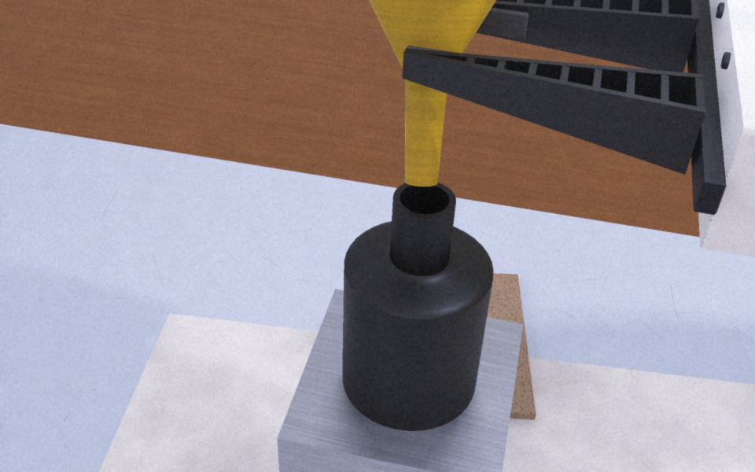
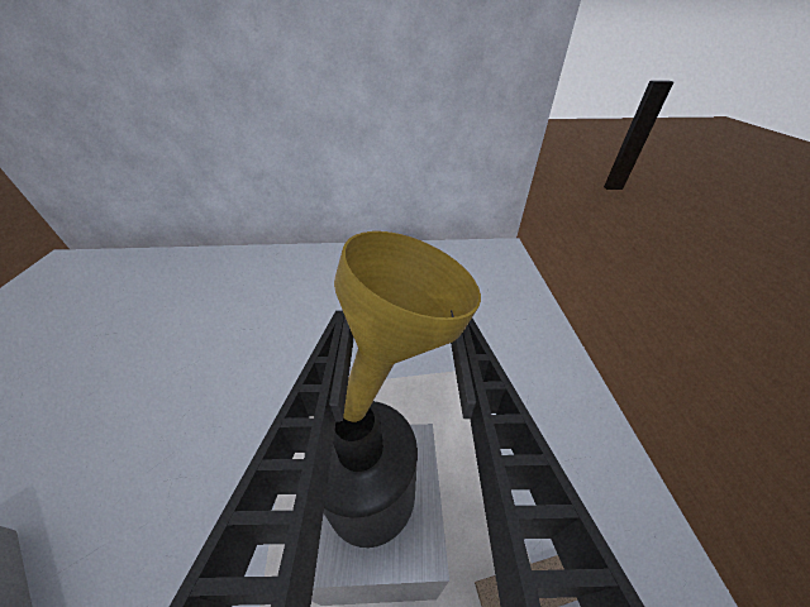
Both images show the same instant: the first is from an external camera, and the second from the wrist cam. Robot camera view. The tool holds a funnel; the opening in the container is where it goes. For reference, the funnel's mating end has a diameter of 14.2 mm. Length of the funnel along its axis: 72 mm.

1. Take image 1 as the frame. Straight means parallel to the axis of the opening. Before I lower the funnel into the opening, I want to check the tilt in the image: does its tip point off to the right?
Yes
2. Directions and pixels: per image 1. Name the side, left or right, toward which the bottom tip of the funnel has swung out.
right
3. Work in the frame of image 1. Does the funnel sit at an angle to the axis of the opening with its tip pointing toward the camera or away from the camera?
Toward
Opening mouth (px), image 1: (424, 198)
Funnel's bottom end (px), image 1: (421, 182)
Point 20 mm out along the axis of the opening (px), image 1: (428, 151)
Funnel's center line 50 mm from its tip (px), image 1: (429, 34)
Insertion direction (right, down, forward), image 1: [-0.03, 0.77, 0.64]
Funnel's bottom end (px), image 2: (352, 409)
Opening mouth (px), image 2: (354, 420)
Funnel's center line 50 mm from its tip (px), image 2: (390, 323)
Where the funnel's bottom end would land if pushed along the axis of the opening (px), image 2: (354, 417)
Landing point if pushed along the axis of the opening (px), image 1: (419, 197)
